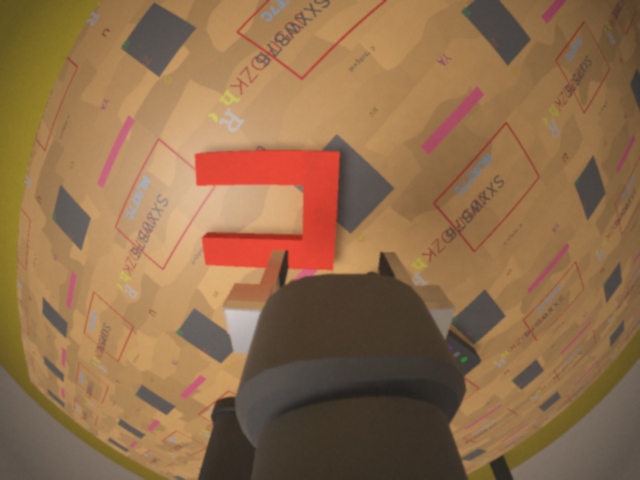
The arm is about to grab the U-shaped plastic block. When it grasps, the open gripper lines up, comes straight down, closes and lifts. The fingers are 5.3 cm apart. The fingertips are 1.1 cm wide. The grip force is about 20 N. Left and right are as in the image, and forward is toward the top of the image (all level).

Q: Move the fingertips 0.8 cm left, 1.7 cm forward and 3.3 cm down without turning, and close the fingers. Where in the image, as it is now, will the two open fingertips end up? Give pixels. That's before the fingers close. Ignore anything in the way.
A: [280, 215] and [359, 217]

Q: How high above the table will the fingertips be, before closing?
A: 1.7 cm

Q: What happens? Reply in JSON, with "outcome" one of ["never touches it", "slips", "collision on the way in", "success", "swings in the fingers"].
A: {"outcome": "never touches it"}

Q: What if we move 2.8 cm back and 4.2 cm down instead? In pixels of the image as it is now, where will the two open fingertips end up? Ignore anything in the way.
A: [295, 268] and [364, 269]

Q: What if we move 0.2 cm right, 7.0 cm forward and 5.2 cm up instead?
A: [270, 130] and [427, 138]

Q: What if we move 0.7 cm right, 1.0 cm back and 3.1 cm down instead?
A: [304, 252] and [379, 253]
